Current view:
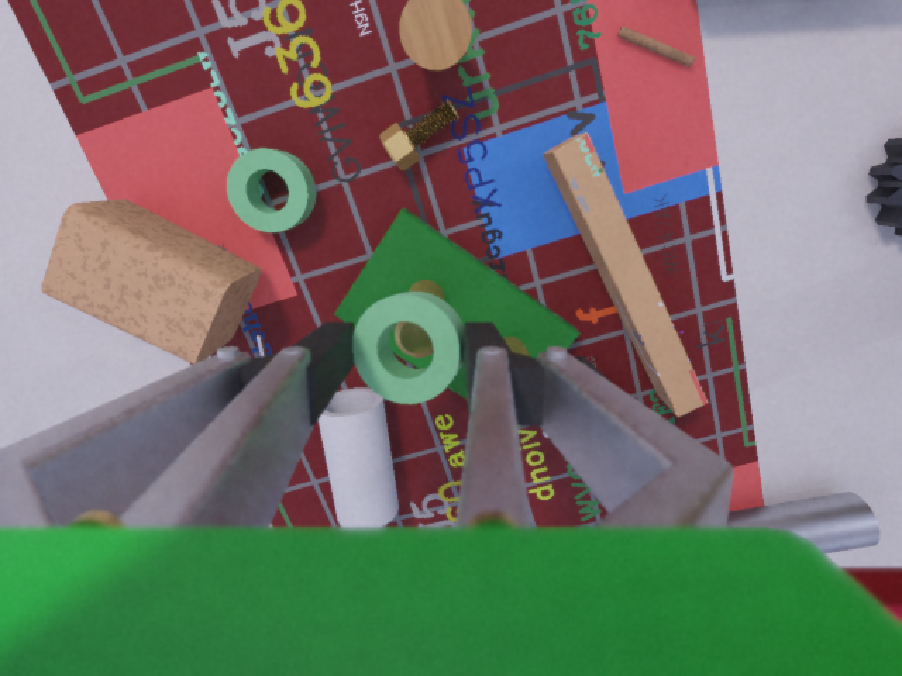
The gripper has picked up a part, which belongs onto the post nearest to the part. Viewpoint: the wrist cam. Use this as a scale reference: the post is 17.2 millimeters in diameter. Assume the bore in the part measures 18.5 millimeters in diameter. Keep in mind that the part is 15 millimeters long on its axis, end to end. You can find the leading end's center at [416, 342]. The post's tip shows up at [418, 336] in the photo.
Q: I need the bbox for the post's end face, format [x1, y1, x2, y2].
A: [399, 318, 436, 354]
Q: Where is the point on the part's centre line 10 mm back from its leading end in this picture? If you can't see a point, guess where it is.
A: [408, 347]
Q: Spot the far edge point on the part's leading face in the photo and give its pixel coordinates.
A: [405, 389]
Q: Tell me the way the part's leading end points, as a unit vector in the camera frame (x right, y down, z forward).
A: [0.18, -0.16, 0.97]
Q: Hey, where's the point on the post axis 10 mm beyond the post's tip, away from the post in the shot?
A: [416, 345]
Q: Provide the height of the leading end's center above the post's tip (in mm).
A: 6.6
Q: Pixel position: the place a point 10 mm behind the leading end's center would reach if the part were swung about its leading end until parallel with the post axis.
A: [414, 352]
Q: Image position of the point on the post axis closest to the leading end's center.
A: [417, 342]
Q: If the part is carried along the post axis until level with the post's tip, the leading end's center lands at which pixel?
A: [417, 336]
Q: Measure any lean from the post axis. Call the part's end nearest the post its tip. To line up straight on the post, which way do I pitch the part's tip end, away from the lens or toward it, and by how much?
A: Toward the lens, 6.5°
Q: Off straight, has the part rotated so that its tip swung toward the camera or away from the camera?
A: Away from the camera
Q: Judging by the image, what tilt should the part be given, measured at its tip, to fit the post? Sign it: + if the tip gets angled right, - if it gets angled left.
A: -11.9°
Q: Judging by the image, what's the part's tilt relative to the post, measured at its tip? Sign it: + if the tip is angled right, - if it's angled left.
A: 11.9°
